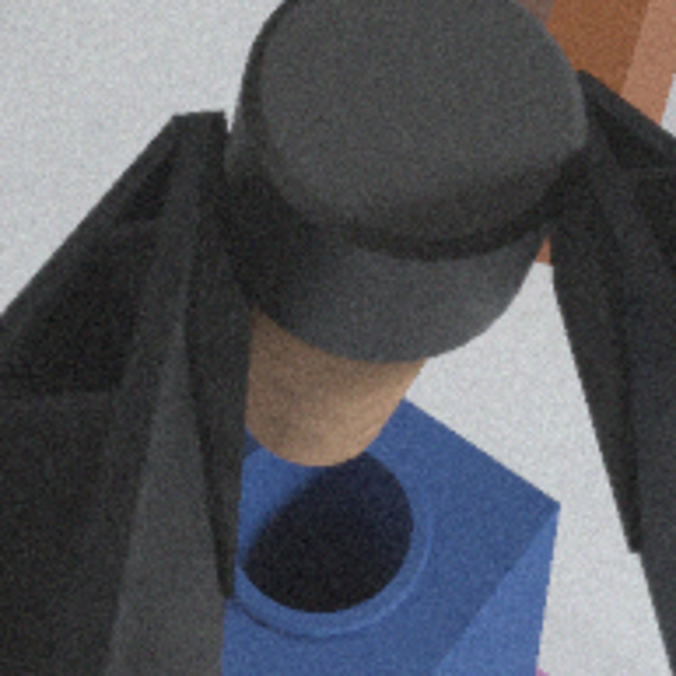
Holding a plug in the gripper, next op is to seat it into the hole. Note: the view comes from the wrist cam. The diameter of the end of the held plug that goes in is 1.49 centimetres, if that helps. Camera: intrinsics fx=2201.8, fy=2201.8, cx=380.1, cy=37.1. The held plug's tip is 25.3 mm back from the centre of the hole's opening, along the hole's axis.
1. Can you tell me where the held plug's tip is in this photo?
(312, 393)
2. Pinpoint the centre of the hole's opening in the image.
(321, 525)
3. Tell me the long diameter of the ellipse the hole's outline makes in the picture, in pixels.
182
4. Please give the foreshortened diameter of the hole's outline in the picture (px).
170
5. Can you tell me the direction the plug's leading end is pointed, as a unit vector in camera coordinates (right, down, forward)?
[-0.17, 0.53, 0.83]
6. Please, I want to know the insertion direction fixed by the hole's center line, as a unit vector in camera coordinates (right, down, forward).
[0.01, 0.58, 0.82]
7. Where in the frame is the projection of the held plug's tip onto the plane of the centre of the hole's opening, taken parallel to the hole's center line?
(322, 526)
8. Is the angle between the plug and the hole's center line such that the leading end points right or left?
left
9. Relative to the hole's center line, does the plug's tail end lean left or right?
right
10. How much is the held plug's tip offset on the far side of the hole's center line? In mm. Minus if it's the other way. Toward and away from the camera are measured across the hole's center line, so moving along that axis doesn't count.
-0.1
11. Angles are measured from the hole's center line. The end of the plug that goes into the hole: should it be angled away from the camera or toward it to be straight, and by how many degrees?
Toward the camera, 3°
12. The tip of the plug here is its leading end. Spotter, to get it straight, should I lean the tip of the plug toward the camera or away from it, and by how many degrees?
Toward the camera, 3°
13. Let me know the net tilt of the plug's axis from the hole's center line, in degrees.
10
